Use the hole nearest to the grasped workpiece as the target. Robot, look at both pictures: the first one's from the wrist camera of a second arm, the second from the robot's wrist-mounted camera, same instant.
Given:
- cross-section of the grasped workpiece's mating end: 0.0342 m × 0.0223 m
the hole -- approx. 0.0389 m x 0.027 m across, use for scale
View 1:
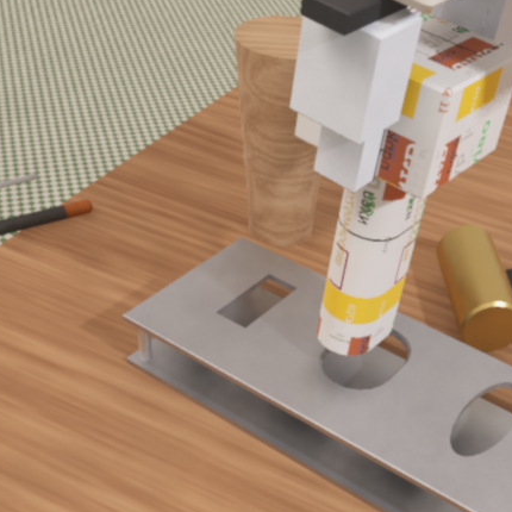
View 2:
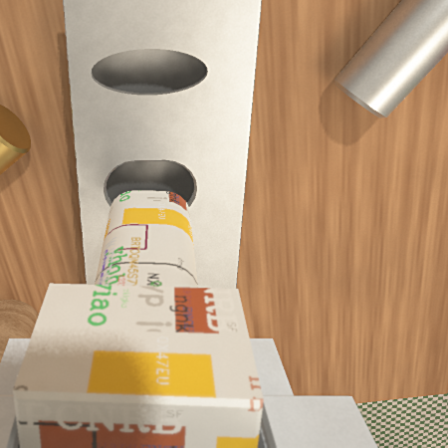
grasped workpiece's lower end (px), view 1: (354, 329)
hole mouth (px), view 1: (365, 355)
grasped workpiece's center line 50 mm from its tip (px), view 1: (379, 220)
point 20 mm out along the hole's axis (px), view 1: (371, 314)
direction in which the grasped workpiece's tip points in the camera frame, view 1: [-0.17, 0.76, 0.62]
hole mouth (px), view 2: (150, 189)
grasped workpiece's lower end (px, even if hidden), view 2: (149, 213)
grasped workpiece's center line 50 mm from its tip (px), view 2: (146, 288)
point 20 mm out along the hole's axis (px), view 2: (151, 215)
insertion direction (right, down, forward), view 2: [0.00, -0.43, 0.90]
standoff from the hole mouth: 9.0 mm
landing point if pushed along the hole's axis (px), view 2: (149, 202)
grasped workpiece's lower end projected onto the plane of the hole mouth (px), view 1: (352, 347)
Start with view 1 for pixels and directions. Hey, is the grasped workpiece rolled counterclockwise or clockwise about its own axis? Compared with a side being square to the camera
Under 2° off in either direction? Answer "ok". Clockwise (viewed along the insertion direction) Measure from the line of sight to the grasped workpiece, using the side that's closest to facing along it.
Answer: clockwise
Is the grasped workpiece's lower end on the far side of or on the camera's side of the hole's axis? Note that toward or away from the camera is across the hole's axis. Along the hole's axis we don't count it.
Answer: far side
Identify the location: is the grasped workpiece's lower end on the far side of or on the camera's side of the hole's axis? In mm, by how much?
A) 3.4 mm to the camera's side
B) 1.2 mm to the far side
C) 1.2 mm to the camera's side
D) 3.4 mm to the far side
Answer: D
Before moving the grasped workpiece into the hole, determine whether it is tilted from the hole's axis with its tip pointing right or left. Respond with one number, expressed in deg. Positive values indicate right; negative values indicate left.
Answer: -5
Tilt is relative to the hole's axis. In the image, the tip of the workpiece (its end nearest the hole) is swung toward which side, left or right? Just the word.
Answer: left
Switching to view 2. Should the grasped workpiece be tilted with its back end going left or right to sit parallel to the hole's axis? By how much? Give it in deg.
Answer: right, 2°
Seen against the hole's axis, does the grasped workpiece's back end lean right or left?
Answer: left
